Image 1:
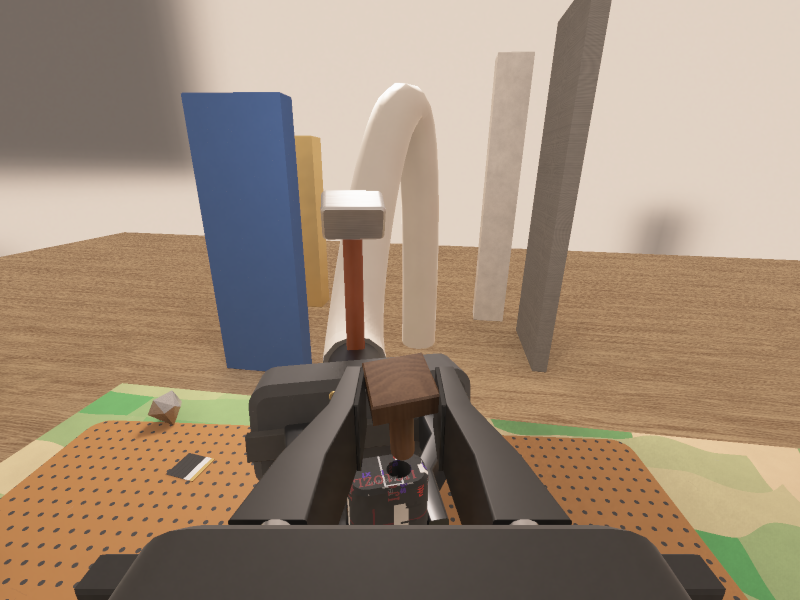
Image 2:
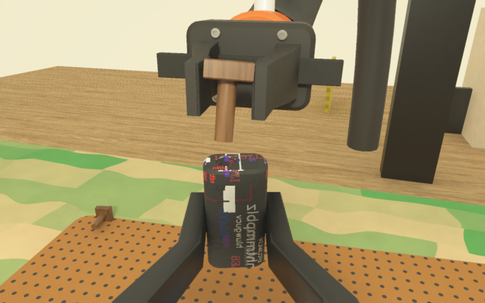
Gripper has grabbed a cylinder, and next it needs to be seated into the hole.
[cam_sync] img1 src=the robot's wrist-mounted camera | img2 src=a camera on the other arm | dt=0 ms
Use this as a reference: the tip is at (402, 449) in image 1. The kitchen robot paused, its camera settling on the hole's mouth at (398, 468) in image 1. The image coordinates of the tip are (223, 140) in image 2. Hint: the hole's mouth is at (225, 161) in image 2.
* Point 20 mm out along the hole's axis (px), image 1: (398, 414)
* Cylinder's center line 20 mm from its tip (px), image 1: (400, 405)
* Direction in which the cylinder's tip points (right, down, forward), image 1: [0.04, 0.85, 0.52]
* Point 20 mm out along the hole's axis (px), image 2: (224, 114)
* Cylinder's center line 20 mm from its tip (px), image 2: (227, 89)
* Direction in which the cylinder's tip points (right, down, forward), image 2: [-0.08, 0.97, 0.21]
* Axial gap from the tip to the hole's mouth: 8 mm
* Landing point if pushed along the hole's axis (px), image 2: (223, 159)
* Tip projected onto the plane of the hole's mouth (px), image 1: (402, 472)
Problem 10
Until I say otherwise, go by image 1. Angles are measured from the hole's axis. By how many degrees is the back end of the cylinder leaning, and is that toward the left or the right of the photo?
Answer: 2.0°, toward the left.
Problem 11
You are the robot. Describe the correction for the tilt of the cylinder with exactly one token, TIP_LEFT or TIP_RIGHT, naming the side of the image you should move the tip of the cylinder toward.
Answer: TIP_LEFT
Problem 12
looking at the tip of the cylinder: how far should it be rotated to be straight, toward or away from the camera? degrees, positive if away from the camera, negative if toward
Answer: -15.4°
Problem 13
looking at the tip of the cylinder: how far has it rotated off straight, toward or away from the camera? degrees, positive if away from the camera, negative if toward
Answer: +15.4°
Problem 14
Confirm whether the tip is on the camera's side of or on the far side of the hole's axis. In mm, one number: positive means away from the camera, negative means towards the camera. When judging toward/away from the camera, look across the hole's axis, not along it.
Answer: -2
